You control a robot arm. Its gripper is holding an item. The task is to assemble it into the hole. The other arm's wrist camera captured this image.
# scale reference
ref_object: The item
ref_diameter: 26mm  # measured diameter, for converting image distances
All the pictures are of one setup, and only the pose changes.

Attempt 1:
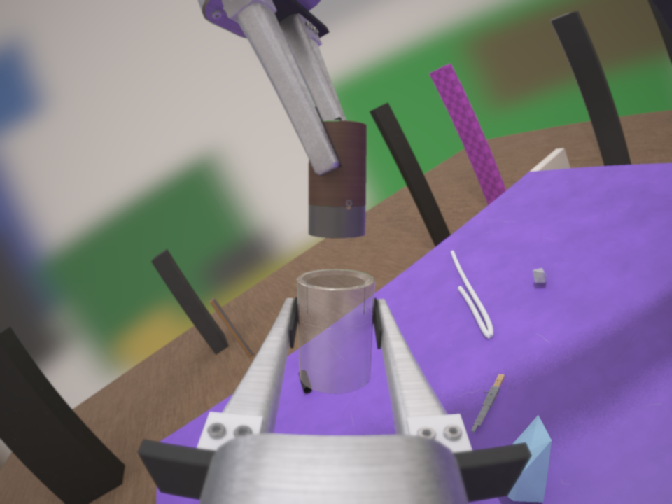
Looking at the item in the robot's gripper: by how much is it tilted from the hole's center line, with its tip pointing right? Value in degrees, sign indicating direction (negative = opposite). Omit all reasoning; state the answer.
0
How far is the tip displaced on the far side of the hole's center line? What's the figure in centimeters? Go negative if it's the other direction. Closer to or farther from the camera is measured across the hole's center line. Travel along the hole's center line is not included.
-0.01
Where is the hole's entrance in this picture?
(336, 278)

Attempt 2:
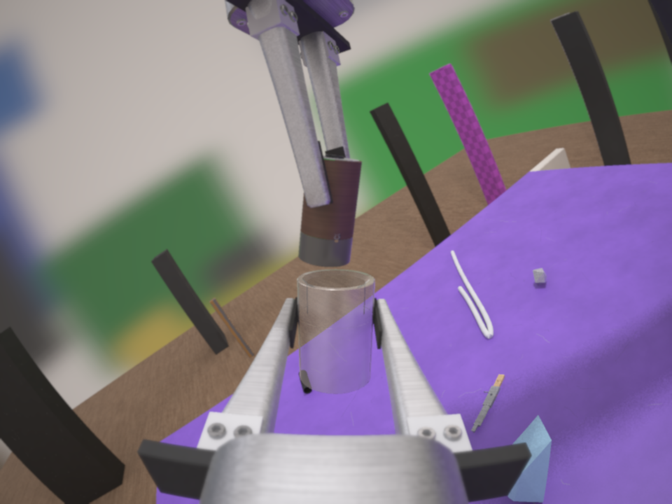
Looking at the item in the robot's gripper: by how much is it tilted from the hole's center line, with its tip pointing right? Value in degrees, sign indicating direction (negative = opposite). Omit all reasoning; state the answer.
-6
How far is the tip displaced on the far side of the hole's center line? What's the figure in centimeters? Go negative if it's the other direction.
+1.40
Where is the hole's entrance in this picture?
(336, 278)

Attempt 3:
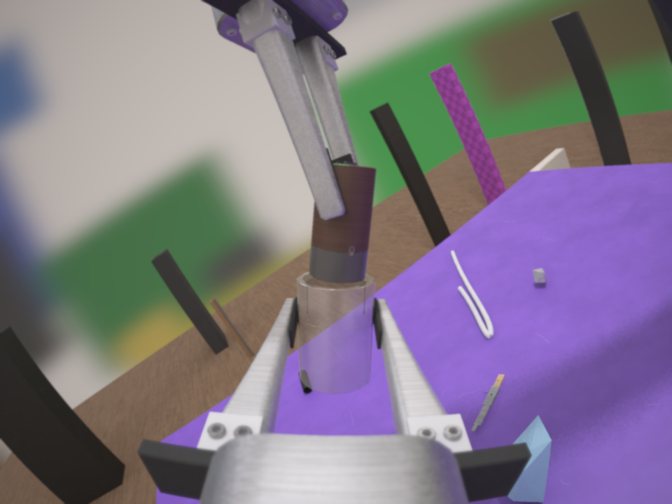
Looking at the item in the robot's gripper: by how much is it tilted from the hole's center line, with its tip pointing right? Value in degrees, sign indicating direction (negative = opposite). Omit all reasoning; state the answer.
-5
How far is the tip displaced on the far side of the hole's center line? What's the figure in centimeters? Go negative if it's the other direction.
-0.25
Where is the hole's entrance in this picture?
(336, 278)

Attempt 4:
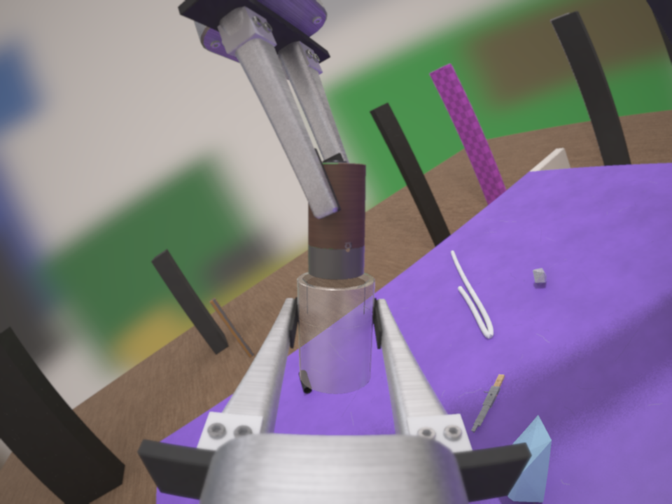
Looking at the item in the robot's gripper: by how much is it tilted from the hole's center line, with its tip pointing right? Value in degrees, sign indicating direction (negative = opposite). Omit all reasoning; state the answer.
0
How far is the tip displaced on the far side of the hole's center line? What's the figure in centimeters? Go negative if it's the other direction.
0.00
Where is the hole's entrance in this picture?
(336, 278)

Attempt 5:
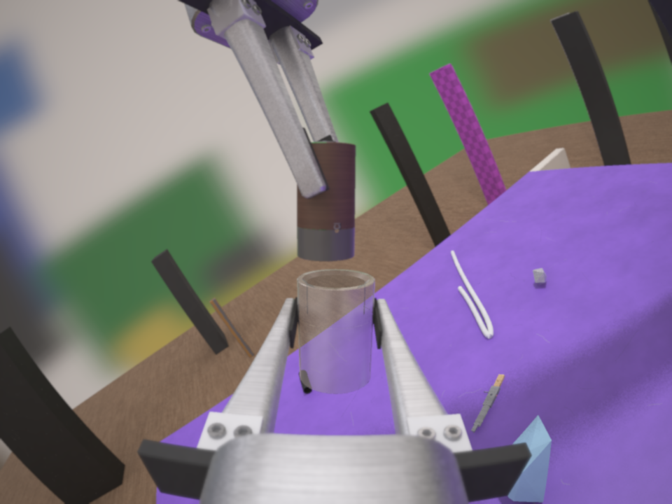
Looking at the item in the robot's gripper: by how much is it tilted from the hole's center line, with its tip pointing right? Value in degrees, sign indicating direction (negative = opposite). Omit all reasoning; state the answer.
0
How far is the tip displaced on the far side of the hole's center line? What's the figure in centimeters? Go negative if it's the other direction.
-0.23
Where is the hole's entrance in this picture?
(336, 278)

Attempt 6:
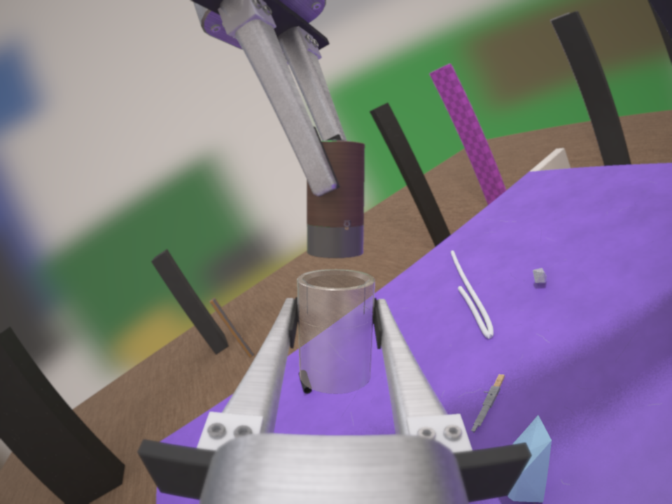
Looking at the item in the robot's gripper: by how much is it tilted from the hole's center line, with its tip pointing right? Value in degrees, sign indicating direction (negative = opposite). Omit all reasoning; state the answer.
0
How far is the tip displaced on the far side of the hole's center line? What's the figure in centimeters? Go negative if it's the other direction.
+0.02
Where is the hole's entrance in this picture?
(336, 278)

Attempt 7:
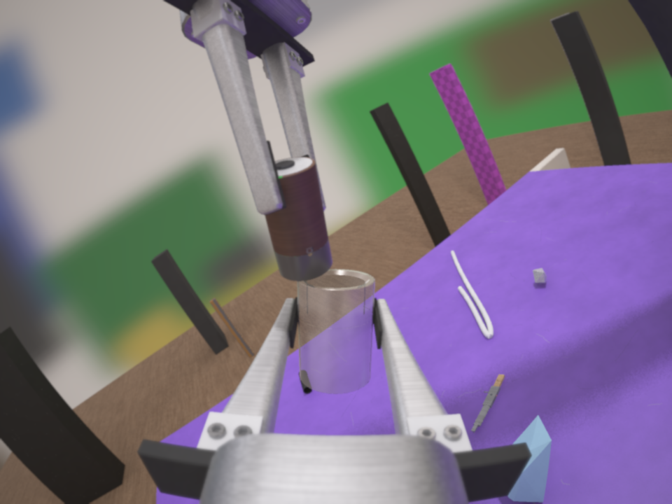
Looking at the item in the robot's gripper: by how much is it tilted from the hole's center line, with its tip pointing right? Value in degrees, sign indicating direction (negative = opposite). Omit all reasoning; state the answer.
+9
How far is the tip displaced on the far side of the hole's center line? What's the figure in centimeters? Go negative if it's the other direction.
+0.56
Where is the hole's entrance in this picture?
(336, 278)

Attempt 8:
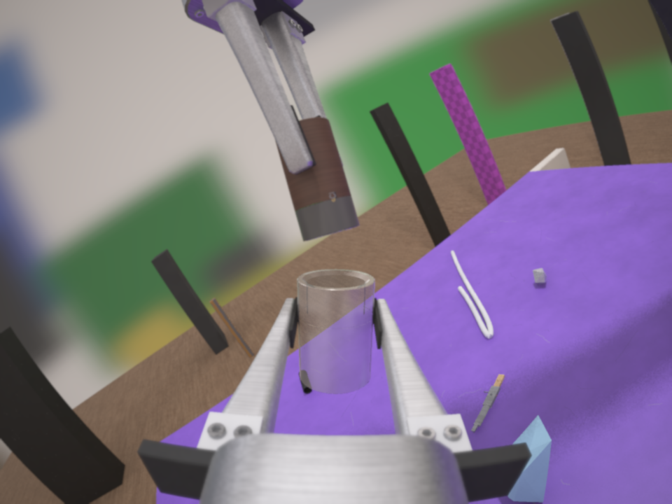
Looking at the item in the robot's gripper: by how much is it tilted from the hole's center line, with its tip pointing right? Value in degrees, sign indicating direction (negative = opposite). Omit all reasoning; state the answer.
+16
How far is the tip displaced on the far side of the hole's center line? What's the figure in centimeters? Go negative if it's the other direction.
-0.53
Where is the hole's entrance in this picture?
(336, 278)
